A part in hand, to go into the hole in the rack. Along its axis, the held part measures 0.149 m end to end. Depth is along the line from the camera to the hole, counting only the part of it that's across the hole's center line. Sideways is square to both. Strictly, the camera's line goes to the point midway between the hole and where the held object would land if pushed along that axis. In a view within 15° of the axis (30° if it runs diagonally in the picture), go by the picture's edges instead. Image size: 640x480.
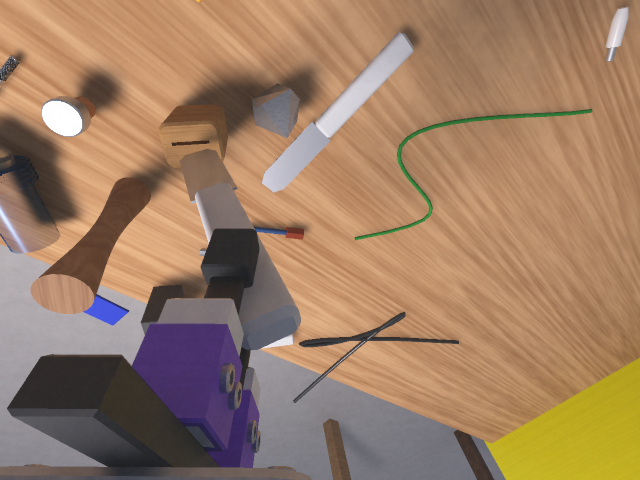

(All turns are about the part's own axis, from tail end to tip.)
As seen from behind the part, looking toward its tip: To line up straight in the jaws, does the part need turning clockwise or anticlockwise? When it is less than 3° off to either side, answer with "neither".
clockwise
